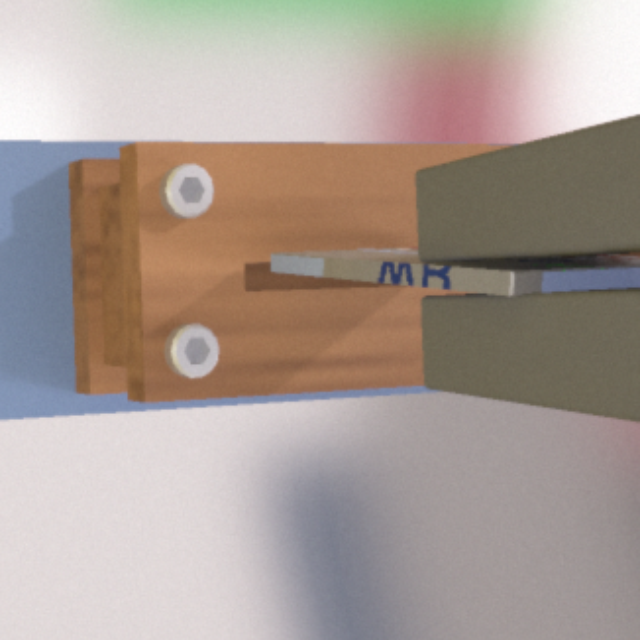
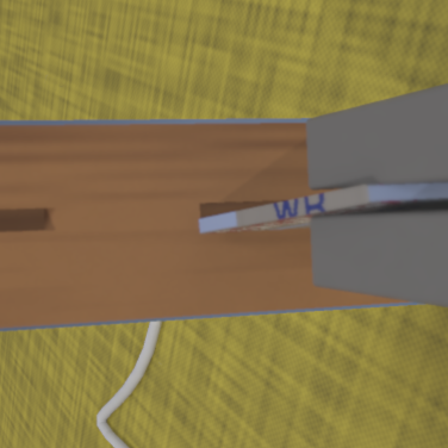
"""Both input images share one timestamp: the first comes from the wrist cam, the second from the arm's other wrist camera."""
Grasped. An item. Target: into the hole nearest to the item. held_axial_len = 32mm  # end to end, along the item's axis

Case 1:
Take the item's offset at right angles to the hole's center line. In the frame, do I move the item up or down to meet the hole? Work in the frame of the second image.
up

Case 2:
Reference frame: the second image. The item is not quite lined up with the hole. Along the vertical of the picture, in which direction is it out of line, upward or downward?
Downward

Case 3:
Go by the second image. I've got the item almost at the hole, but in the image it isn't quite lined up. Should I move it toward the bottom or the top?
top

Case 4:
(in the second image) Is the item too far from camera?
No

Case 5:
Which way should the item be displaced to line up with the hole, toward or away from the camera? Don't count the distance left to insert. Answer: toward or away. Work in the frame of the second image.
away

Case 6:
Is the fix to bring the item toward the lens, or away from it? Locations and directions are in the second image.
Away from the lens, 1.7 mm.

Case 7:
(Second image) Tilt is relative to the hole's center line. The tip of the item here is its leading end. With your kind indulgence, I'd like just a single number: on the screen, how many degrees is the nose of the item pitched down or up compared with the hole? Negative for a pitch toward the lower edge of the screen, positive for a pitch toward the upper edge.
-6°

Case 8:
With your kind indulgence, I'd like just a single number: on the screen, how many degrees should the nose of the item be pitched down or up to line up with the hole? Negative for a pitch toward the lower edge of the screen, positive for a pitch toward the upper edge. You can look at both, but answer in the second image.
+6°

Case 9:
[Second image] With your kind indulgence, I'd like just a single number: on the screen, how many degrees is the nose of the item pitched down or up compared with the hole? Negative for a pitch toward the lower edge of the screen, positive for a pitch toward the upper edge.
-6°
